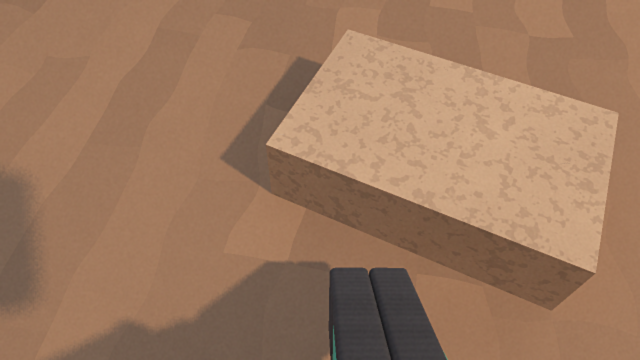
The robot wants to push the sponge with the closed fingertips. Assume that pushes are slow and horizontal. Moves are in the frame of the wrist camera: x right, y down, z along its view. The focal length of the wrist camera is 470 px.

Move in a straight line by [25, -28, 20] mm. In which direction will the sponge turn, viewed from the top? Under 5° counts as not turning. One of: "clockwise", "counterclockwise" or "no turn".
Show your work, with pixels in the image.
The push goes from [367, 300] to [444, 188].
In the image, it goes mostly up.
The center of mass is at [438, 154]. Projected to the push's height, it's at [443, 143].
The push's line passes right of the center of mass.
Pushing up, right of the center of mass, turns it counterclockwise.
Answer: counterclockwise

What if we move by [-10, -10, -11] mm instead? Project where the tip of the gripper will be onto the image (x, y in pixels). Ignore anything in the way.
[329, 267]

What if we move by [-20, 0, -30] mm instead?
[276, 341]
